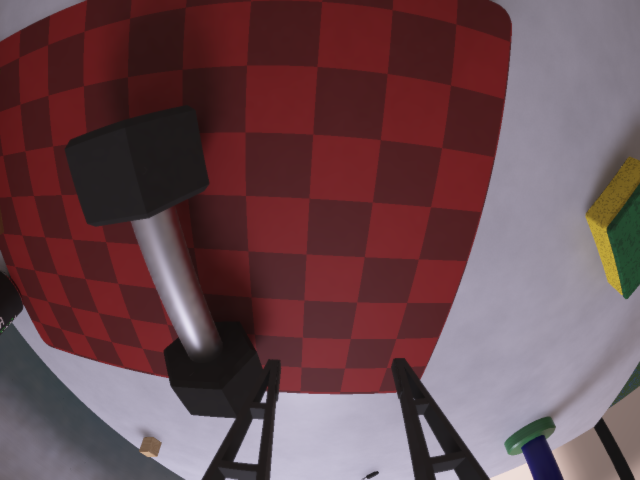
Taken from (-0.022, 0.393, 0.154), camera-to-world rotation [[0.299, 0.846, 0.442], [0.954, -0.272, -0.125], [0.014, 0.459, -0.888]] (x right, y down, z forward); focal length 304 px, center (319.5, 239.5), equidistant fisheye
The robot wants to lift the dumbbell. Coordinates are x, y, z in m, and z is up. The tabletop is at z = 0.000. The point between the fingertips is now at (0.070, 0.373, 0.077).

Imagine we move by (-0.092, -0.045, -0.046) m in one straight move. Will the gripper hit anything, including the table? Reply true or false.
true

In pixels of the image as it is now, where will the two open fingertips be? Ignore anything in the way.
(131, 155) and (218, 148)

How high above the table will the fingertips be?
0.032 m

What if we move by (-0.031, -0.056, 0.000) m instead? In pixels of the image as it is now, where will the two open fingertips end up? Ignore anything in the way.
(130, 331) and (228, 342)

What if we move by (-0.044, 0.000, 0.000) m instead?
(229, 275) and (370, 277)

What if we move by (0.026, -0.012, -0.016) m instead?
(281, 375) and (370, 375)

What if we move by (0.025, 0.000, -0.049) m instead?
(304, 324) and (382, 323)
